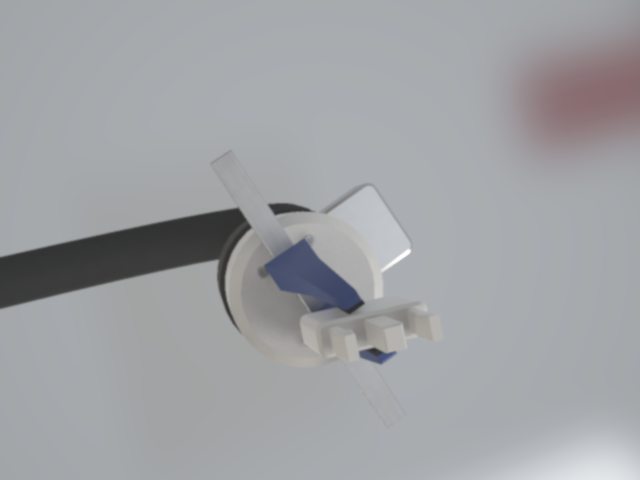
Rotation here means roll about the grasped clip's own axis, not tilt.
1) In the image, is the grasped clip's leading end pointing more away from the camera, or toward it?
Toward

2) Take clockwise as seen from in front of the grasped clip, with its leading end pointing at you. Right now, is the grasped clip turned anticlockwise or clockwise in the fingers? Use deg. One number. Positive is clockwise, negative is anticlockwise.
+23
